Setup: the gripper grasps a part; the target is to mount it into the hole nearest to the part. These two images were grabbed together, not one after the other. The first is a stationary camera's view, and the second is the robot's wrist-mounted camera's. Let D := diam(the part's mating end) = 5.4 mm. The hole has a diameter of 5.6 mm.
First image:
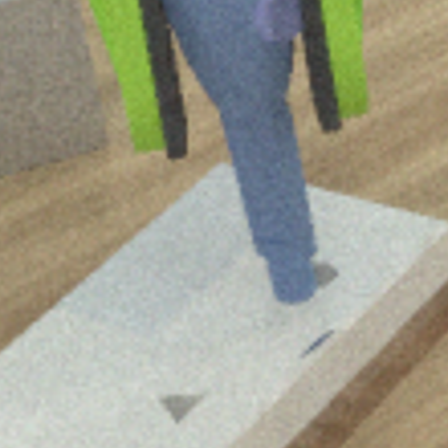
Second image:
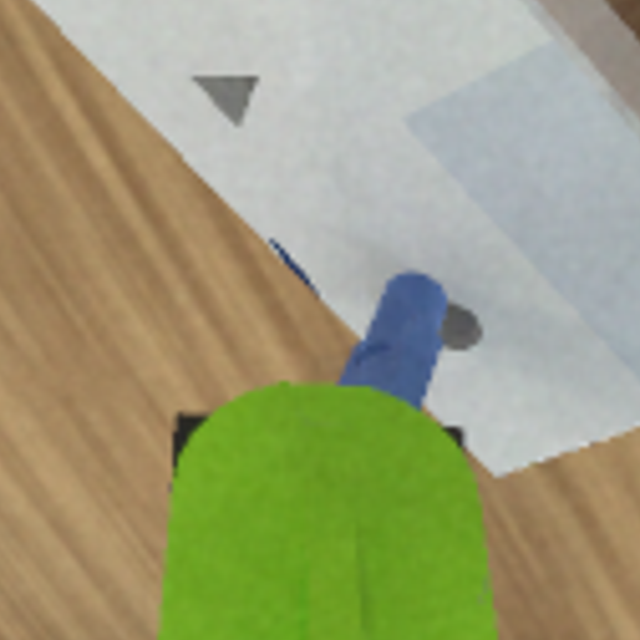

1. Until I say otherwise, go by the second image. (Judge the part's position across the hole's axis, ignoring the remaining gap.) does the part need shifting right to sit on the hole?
yes
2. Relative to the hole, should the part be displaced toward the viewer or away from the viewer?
Away from the viewer
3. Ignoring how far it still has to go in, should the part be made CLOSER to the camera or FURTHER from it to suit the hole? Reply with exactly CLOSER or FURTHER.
FURTHER
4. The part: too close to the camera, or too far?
Too close
